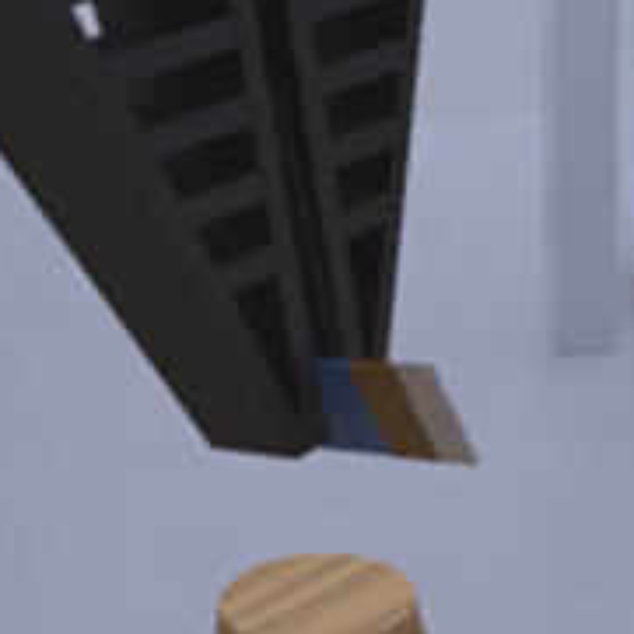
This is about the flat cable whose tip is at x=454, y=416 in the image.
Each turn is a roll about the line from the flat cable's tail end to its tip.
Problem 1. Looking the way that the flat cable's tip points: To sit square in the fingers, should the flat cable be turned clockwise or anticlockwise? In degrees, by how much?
Anticlockwise, 16.8 degrees
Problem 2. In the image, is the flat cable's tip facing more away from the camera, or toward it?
Toward
